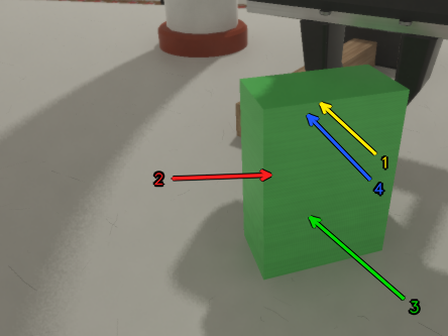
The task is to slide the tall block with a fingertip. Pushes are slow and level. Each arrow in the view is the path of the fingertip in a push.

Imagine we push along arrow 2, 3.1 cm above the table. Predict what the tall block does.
It slides, and turns clockwise by about 10° (seen from above).
